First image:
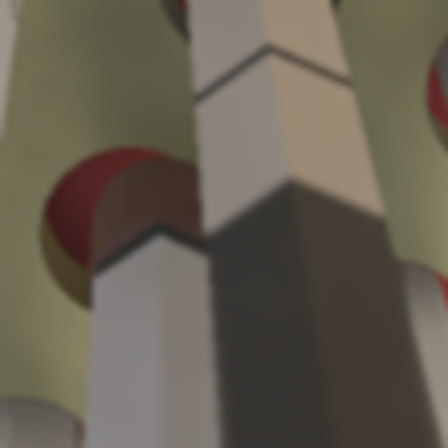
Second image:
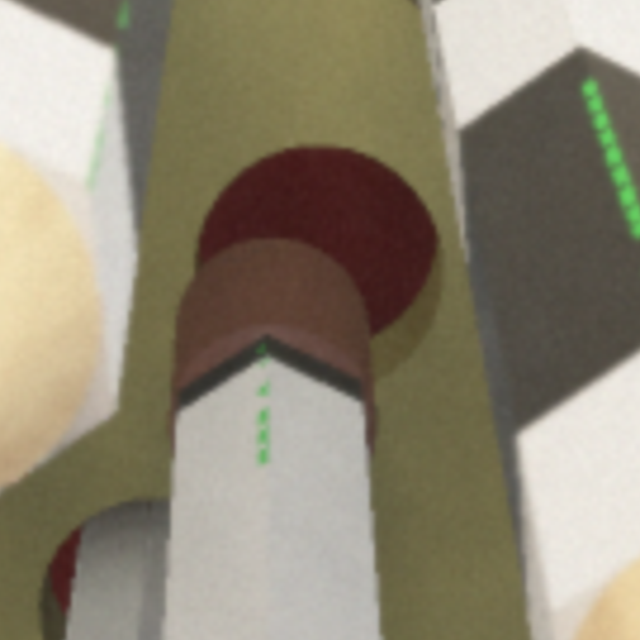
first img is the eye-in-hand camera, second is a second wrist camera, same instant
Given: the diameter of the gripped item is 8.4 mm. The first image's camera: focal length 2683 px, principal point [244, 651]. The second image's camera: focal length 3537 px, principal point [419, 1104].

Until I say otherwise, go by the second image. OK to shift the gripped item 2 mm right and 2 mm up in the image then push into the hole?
No. Swing the gripped item's tail end 2.3° up in the image, pivoting on its leading end. Then make that move, and slide it straight in.
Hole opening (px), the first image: [130, 235]
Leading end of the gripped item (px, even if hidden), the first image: [164, 222]
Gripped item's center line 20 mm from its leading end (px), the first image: [166, 332]
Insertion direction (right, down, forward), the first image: [-0.04, -0.47, 0.88]
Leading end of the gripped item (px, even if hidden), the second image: [272, 327]
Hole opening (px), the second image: [319, 272]
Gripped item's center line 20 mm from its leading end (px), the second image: [273, 490]
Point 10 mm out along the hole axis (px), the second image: [321, 335]
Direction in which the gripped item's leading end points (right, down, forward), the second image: [-0.04, -0.50, 0.86]
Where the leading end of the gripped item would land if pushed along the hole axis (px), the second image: [272, 310]
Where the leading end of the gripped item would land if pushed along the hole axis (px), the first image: [164, 207]
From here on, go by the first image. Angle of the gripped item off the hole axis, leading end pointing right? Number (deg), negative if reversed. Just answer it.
0.3
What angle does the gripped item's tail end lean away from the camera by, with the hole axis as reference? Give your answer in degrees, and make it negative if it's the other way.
-2.3
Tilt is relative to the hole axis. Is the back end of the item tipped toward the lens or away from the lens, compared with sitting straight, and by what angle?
Toward the lens, 2.3°
